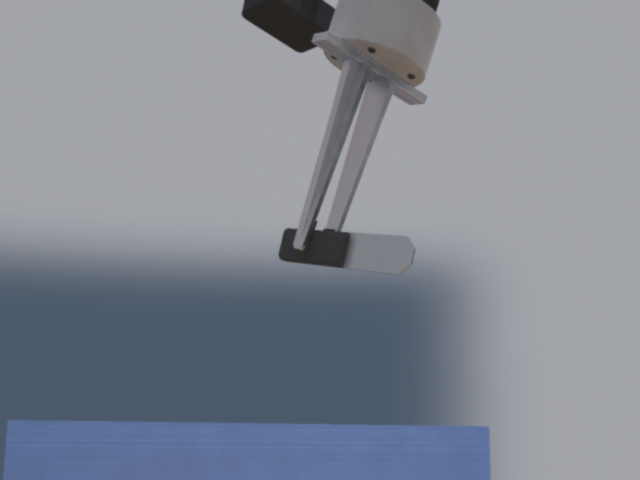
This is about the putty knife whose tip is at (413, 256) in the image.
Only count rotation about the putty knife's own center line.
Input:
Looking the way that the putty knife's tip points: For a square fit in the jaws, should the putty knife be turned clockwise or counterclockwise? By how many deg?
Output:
7° counterclockwise

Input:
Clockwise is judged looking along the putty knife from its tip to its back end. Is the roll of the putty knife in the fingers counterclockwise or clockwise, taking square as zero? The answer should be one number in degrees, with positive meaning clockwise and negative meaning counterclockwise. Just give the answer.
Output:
-7
